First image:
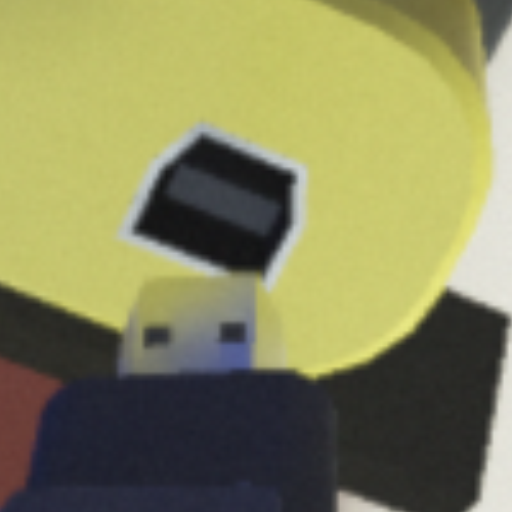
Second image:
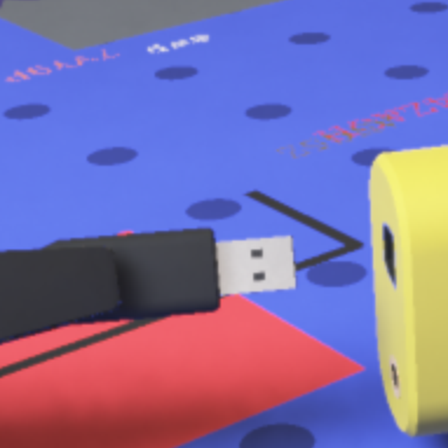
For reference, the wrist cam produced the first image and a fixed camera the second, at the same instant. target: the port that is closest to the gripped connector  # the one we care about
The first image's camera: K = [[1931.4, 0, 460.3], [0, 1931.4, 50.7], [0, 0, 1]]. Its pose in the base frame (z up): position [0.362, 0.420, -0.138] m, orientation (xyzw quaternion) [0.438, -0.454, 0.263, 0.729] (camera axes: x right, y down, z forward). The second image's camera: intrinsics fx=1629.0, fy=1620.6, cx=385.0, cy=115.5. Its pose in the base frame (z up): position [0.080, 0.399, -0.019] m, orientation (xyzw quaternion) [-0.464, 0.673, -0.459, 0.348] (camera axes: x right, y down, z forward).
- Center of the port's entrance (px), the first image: (222, 206)
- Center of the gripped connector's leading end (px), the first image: (205, 336)
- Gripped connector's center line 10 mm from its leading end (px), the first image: (195, 453)
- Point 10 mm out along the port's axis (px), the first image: (208, 292)
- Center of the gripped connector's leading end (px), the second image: (291, 263)
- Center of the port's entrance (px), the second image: (389, 252)
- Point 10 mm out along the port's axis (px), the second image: (326, 260)
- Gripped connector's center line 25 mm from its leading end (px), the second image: (128, 277)
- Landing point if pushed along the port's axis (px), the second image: (388, 250)
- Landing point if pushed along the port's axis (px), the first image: (227, 198)

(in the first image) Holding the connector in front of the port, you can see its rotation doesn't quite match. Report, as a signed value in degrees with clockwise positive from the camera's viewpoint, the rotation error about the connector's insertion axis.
-27 degrees

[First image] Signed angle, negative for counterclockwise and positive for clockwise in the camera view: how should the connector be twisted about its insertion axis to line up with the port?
27°

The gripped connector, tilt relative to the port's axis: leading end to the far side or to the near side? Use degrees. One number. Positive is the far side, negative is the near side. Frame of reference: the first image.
-1

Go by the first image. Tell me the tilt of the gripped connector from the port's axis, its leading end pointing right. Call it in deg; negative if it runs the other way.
-2

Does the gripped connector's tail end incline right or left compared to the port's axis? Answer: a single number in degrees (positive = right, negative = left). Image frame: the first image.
2

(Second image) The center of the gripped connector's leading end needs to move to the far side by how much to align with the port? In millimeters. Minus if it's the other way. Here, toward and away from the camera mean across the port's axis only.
-0.5
